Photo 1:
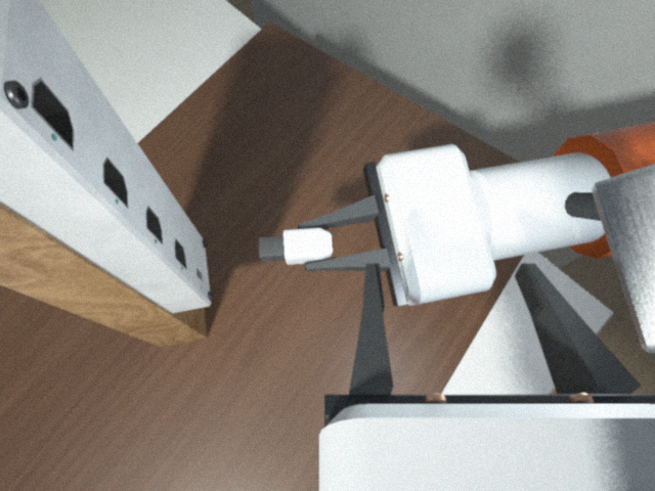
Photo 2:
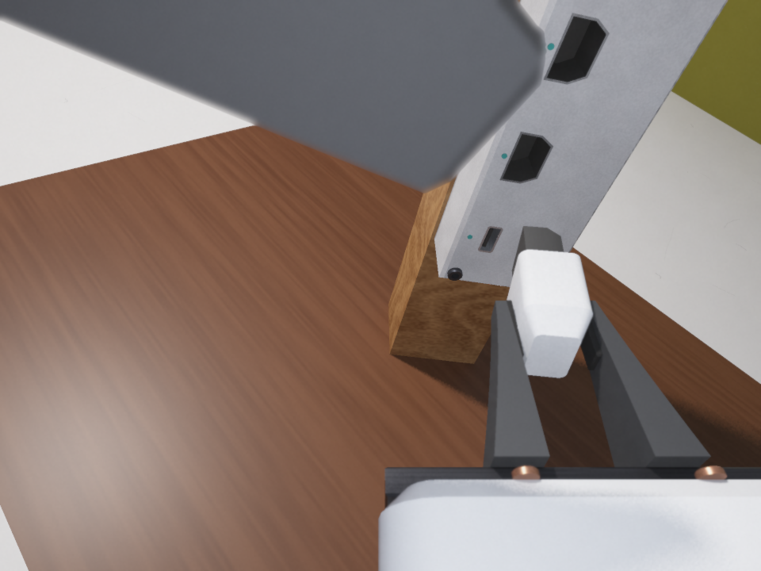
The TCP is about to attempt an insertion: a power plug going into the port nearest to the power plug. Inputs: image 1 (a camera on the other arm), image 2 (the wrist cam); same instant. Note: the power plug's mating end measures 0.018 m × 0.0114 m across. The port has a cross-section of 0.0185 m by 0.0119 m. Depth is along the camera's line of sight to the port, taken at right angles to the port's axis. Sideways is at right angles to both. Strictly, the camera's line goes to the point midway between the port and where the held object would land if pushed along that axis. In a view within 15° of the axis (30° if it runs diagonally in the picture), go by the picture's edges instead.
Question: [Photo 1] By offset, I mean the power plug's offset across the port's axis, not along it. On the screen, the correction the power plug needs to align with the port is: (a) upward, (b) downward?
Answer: (a) upward
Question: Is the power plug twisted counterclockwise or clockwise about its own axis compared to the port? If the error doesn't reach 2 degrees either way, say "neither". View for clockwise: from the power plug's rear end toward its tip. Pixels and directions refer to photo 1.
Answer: counterclockwise
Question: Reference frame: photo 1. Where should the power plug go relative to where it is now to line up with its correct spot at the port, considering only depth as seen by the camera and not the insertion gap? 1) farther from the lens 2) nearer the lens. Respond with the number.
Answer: 2
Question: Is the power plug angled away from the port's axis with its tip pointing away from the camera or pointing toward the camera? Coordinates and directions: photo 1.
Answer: away
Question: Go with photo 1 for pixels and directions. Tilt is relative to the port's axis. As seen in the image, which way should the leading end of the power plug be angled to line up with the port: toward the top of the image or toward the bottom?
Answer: bottom
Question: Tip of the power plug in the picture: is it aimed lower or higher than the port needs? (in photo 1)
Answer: higher
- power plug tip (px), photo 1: (260, 249)
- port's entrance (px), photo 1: (180, 253)
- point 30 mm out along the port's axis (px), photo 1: (234, 243)
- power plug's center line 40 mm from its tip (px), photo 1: (330, 245)
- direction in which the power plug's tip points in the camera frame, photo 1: [-1.00, 0.07, -0.05]
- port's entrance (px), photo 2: (527, 159)
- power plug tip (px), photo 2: (536, 250)
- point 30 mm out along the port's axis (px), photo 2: (546, 212)
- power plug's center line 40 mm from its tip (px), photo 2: (550, 356)
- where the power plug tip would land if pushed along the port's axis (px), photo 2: (510, 168)
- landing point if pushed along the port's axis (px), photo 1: (183, 264)
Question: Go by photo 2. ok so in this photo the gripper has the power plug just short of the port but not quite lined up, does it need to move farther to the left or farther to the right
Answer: farther to the right
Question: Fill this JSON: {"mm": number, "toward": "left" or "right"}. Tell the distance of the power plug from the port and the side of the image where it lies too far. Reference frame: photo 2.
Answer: {"mm": 6, "toward": "left"}
